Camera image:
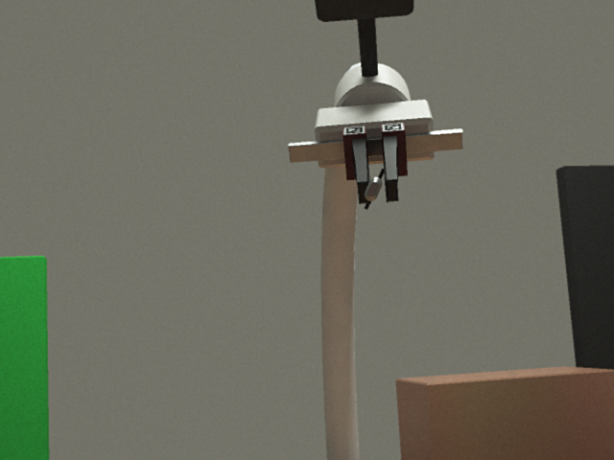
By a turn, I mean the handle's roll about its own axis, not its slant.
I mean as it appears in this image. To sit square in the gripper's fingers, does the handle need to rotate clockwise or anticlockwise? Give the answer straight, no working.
Anticlockwise

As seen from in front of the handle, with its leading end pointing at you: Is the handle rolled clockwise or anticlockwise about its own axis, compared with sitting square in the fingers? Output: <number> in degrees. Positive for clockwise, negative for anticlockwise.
28
